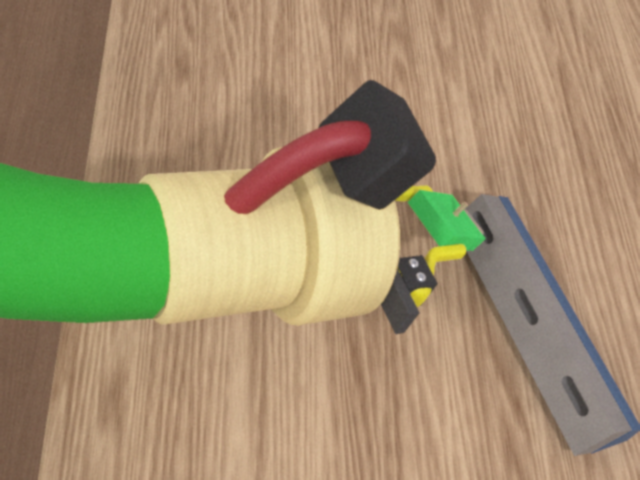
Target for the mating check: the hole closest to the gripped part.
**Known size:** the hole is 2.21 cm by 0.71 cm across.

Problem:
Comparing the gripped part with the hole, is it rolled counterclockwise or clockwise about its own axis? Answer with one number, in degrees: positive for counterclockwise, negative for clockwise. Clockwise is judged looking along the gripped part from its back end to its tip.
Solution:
5

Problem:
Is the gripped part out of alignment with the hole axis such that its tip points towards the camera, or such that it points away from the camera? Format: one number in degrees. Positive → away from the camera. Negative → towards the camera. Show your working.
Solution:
If it were straight, the gripped part would be seen about 39° from end-on
It's seen about 29° from end-on
Its back end leans 39 - 29 = 10° towards the camera, so its tip points away from the camera
Answer: 10

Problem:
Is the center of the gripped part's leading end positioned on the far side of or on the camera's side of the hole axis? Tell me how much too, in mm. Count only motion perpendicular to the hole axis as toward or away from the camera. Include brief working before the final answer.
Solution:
Tip at [472, 223], hole at [482, 227]
Gap along the axis ≈ 18.3 mm
Pushed straight in, it lands at [493, 226]
Its miss has a component of 10.0 px towards the camera
Scale that way ≈ 1.42 px/mm
Offset = 10.0 / 1.42 = 7.0 mm
Answer: Camera's side, 7.0 mm

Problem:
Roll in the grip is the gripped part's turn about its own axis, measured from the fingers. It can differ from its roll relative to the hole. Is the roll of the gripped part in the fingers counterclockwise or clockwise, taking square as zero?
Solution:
Counterclockwise

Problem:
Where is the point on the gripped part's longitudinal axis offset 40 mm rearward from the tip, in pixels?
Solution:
[433, 219]

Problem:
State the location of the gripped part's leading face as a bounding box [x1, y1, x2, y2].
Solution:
[461, 208, 484, 238]

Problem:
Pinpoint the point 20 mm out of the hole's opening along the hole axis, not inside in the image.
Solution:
[460, 224]

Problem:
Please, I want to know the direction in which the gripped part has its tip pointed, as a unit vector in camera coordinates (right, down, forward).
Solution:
[0.64, 0.04, 0.76]

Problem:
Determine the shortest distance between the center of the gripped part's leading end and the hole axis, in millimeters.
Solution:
7.2 mm
